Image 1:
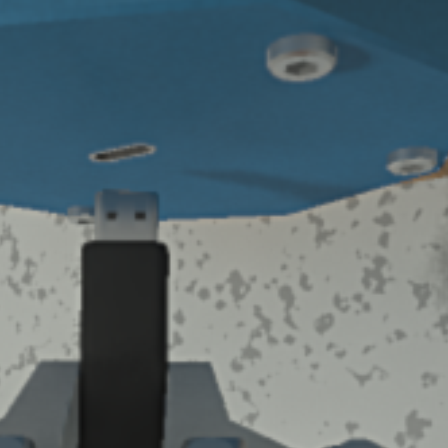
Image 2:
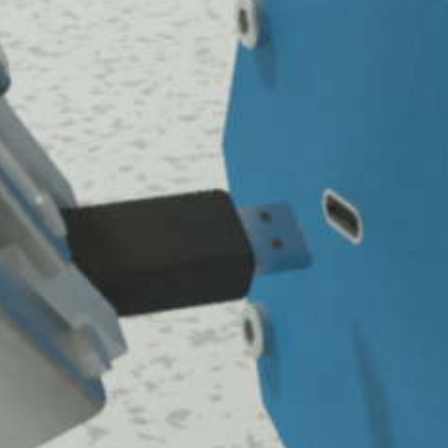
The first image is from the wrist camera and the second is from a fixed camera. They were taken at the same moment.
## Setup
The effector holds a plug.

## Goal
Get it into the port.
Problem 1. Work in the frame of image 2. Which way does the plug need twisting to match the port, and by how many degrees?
Counterclockwise, 30°
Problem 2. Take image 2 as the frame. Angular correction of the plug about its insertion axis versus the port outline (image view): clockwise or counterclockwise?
counterclockwise
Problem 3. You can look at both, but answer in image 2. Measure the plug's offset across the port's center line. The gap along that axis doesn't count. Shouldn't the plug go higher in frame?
Yes
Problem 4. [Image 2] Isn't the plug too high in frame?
No
